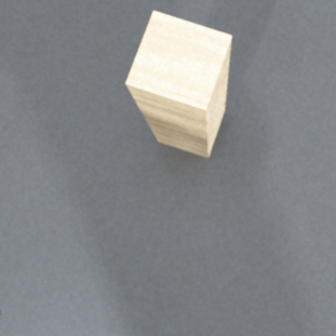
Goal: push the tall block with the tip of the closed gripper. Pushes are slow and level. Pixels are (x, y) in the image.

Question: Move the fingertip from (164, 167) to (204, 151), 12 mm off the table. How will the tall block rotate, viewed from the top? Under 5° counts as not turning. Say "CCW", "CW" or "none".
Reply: CCW
